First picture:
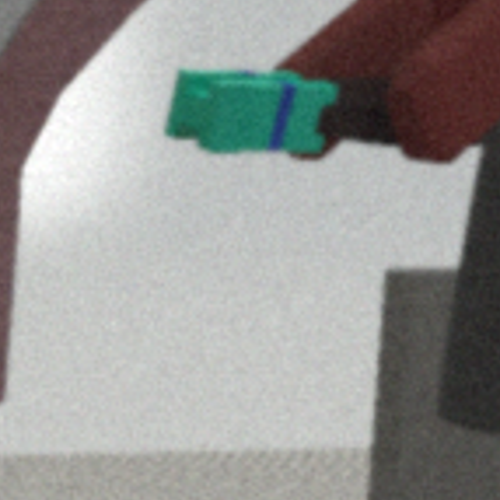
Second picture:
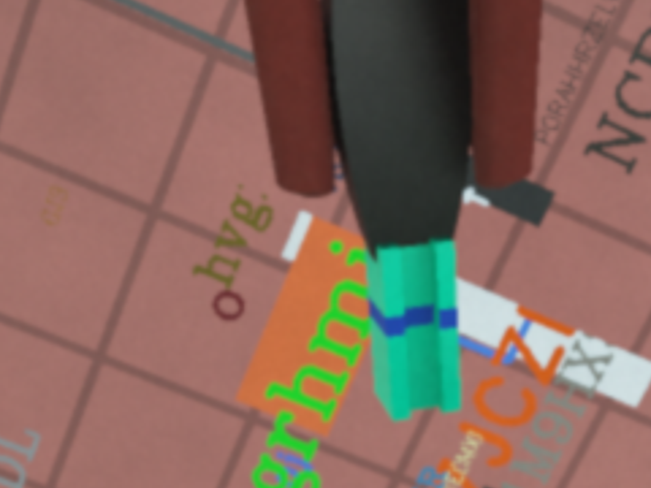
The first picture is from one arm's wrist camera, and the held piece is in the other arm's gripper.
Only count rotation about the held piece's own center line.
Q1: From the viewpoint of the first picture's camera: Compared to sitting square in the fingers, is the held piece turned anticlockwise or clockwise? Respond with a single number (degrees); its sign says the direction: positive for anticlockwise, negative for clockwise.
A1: -14
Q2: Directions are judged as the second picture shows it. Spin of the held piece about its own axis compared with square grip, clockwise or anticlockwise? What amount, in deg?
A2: 14° anticlockwise
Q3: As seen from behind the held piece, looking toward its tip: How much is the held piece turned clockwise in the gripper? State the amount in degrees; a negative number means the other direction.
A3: -14
